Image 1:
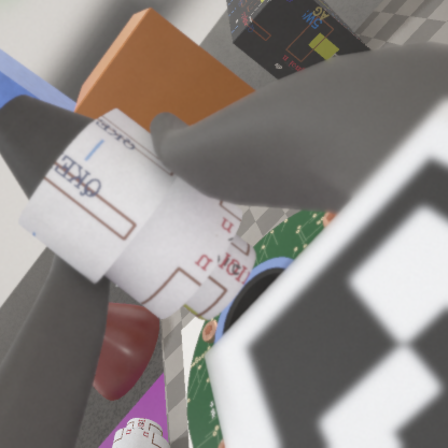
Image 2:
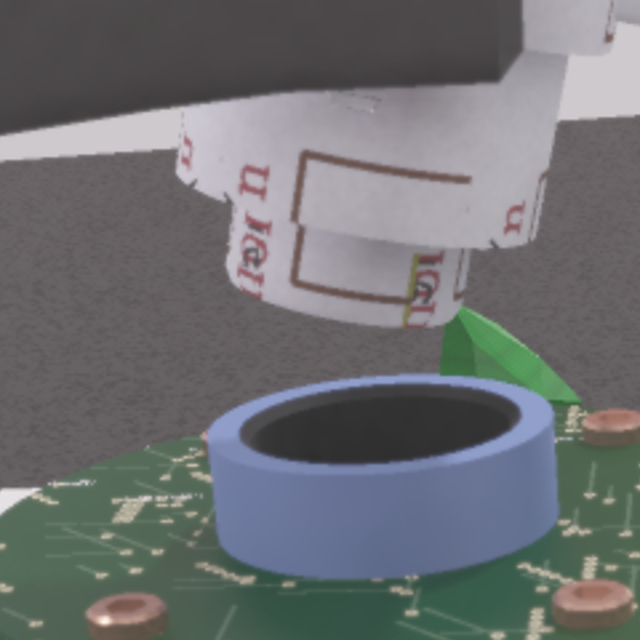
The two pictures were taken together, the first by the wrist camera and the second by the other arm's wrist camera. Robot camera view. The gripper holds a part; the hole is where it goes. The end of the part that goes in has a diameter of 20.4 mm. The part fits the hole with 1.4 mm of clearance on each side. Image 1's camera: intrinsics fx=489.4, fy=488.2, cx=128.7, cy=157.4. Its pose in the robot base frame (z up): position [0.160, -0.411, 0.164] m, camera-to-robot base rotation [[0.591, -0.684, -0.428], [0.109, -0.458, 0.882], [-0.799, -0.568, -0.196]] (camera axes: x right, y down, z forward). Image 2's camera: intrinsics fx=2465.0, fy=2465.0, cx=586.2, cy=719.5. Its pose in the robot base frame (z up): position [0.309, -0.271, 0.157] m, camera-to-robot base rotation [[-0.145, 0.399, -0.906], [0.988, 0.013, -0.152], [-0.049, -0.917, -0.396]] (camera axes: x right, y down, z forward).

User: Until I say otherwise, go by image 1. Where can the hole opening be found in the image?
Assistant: [258, 313]
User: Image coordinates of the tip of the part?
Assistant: [228, 284]
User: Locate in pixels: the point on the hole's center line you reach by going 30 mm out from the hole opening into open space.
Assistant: [158, 246]
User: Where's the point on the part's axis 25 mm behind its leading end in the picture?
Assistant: [141, 217]
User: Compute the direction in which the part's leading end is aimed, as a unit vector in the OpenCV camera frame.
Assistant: [0.79, 0.61, -0.04]
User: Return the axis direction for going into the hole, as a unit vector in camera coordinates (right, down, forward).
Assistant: [0.80, 0.57, 0.20]
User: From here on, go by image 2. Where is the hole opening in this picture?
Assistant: [380, 421]
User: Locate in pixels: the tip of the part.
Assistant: [342, 295]
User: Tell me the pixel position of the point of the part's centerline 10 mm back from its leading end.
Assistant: [361, 179]
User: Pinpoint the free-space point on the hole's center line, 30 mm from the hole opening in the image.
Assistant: [351, 77]
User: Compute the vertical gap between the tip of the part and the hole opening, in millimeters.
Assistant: 12.2 mm
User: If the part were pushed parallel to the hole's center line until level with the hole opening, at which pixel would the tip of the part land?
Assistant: [354, 432]
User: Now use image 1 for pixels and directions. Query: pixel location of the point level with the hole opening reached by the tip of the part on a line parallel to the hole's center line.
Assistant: [268, 311]
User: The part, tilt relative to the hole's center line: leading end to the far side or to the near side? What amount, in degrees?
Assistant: Near side, 13°
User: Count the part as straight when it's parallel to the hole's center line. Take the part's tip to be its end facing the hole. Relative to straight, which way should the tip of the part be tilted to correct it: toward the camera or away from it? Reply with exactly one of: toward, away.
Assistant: away
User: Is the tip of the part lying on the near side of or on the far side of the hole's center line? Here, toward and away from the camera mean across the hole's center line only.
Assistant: Near side
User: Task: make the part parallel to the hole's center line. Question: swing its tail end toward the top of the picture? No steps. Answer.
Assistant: No
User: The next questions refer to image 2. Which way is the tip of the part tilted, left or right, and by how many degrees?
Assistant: Left, 14 degrees
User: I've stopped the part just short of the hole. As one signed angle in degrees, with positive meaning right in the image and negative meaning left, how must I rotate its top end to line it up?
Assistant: -14°
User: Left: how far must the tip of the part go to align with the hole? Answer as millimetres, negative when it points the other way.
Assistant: -2.3
